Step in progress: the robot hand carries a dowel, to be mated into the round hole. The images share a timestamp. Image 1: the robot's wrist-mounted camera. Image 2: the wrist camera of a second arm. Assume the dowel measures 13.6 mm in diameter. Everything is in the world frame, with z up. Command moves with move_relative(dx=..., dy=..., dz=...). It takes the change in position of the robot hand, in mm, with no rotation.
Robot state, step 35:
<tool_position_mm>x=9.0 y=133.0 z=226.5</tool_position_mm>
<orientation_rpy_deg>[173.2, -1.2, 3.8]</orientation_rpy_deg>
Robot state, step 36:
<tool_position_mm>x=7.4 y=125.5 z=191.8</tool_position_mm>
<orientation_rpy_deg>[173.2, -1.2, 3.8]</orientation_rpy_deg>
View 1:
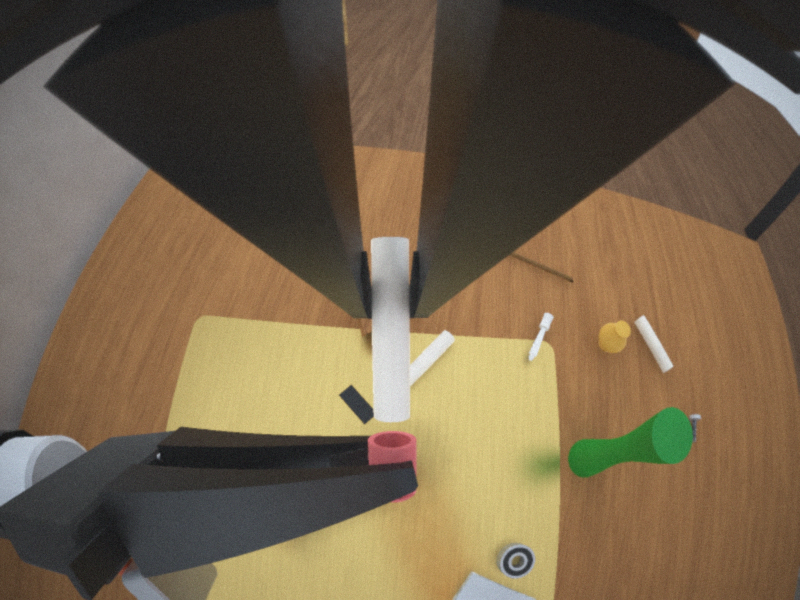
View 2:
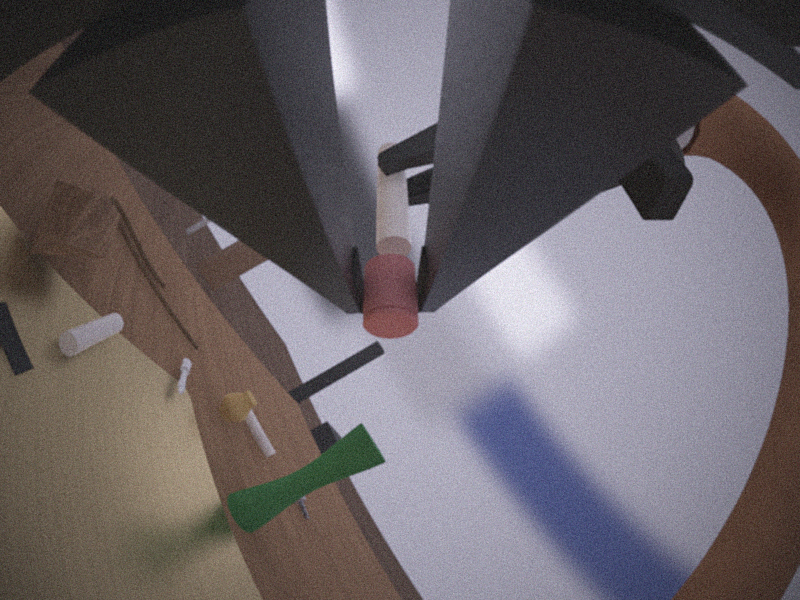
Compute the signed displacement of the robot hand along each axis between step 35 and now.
x=-1.6 y=-7.5 z=-34.7

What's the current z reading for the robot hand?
191.8
